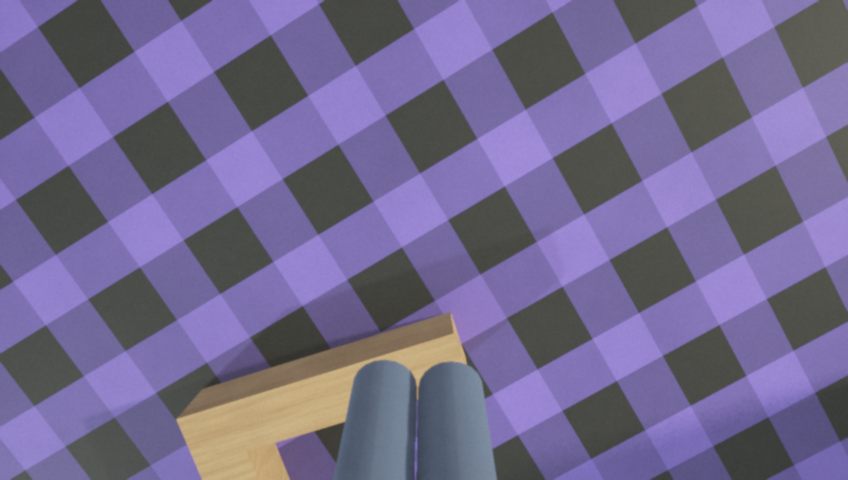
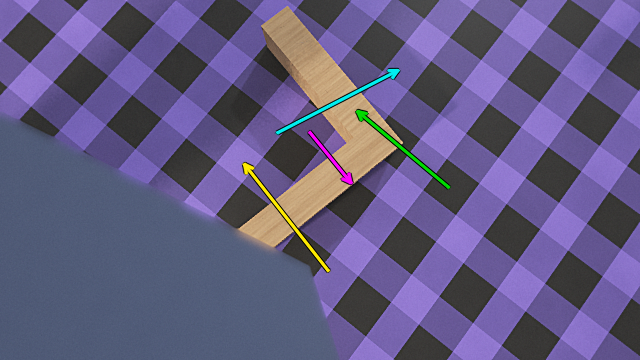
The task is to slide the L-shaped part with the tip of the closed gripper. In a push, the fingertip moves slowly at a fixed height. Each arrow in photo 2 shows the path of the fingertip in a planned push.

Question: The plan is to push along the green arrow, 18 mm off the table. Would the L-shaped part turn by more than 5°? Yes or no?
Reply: Yes
